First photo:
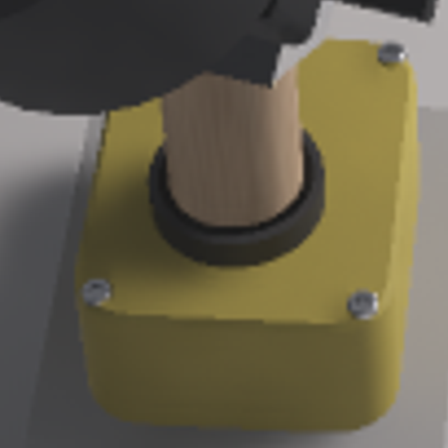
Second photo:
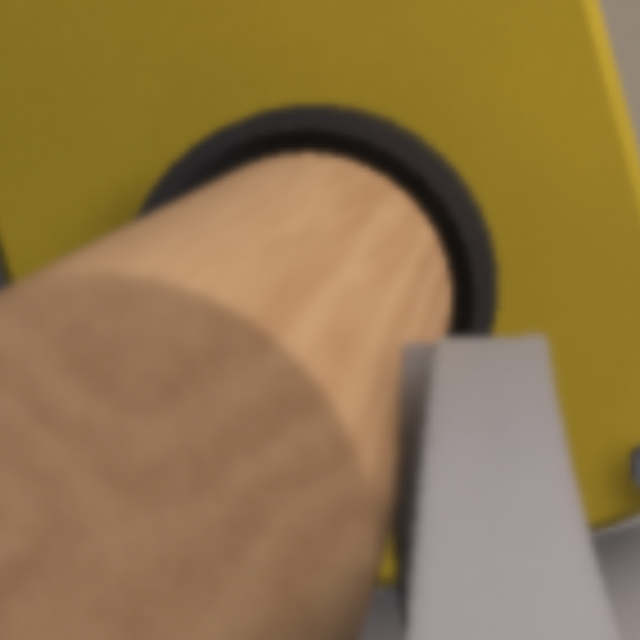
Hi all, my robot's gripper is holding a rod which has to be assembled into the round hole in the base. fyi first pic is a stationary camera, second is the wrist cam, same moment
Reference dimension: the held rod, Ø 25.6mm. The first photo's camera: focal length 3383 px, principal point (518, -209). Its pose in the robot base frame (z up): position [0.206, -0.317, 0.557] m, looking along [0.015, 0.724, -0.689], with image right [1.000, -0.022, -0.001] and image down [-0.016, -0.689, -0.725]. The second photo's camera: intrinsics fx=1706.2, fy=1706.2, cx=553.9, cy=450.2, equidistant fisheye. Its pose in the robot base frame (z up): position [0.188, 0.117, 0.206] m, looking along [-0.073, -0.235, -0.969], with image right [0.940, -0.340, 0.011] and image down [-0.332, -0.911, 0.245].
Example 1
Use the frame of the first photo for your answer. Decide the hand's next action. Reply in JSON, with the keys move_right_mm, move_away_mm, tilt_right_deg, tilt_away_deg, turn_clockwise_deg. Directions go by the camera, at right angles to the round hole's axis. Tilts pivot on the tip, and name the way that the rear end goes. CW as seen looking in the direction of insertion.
{"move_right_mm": 0.0, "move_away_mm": 0.1, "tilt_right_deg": 0, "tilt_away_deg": 0, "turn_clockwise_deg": 0}
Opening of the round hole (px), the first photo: (236, 174)
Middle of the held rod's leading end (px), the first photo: (236, 174)
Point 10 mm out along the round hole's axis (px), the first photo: (233, 140)
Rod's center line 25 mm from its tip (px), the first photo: (228, 86)
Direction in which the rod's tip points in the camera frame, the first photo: [0.00, 0.73, 0.69]
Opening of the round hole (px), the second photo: (305, 298)
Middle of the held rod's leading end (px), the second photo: (305, 299)
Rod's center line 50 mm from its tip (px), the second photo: (195, 432)
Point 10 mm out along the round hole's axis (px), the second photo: (289, 317)
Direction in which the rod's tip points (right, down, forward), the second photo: [-0.01, -0.24, 0.97]
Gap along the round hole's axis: 0.2 mm
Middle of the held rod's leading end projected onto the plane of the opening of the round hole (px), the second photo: (305, 299)
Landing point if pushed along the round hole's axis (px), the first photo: (236, 174)
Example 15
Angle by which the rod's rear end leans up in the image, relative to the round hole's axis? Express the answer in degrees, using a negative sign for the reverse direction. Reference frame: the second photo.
0
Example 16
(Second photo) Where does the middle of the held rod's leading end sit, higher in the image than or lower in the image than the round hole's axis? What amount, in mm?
Lower, 0.1 mm
